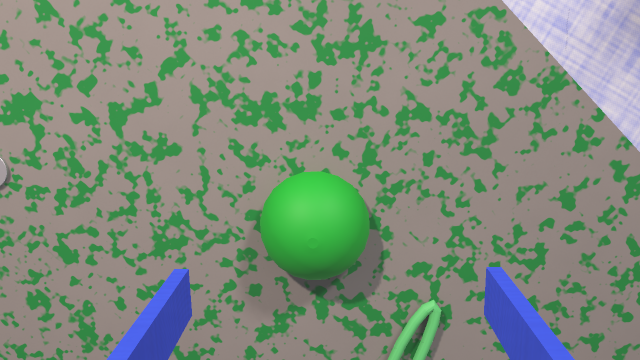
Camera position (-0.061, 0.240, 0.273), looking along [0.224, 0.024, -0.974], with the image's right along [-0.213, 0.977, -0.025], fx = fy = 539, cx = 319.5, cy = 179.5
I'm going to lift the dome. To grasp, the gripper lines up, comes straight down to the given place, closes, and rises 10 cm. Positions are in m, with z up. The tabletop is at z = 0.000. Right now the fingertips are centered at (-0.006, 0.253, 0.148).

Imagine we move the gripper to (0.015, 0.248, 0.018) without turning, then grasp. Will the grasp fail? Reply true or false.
true
